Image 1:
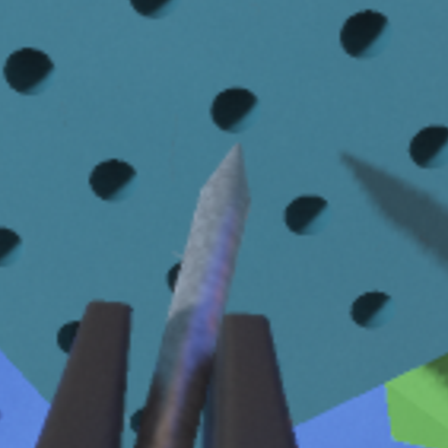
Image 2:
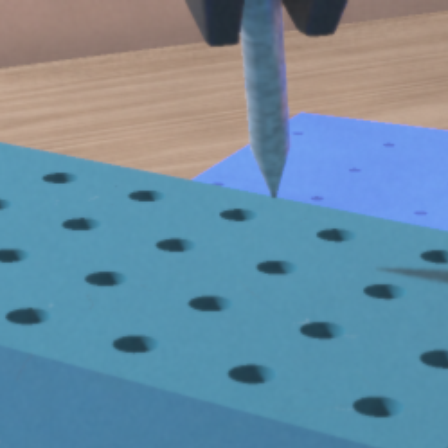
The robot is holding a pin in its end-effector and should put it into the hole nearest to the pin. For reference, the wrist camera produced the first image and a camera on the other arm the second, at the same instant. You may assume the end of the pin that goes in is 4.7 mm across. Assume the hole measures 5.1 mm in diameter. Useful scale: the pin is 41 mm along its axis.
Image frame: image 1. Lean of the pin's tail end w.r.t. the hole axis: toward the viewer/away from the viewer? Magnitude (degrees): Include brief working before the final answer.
Tip at (238, 146)
30 mm back along its center line: (176, 395)
If it were straight, that would be at (259, 333)
The difference has a component of 64.8 px away from the viewer
At about 9.86 px/mm, that's 64.8 / 9.86 = 6.6 mm
Its tail end leans asin(6.6 / 30) = 13° that way, so its tip points toward the viewer
=> Away, 13°
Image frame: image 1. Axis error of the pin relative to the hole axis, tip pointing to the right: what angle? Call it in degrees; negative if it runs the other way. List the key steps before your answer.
Tip at (238, 146)
30 mm back along its center line: (176, 395)
If it were straight, that would be at (259, 333)
The difference has a component of 91.7 px to the left
At about 12.49 px/mm, that's 91.7 / 12.49 = 7.3 mm
Its tail end leans asin(7.3 / 30) = 14° that way, so its tip points to the right
=> 14
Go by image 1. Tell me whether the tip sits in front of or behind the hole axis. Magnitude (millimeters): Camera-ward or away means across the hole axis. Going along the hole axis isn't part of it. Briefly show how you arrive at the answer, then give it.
Image 1: tip at (238, 146), hole at (235, 110)
Image 2: tip at (274, 196), hole at (276, 267)
Let g be the gap along the axis, d the offset away from image 1's camera, and s the offset to the right in image 1
s ≈ -0.1 mm
In image 1 it looks 3.3 mm out along the axis: 0.47 g + 0.89 d = 3.3
In image 2 it looks 8.4 mm out along the axis: 0.94 g - 0.28 d + 0.19 s = 8.4
Solving: g = 8.7 mm, d = -0.9 mm
=> In front, 0.9 mm
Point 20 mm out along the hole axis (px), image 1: (247, 215)
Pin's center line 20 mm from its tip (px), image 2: (263, 46)
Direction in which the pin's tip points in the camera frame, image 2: [0.08, 0.69, 0.72]
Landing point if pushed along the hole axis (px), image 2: (272, 265)
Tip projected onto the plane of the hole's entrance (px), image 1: (233, 103)
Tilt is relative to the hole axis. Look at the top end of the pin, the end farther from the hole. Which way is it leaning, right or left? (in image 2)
Left
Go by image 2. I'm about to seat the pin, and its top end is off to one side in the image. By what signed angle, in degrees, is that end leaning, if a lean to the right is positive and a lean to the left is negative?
-5°
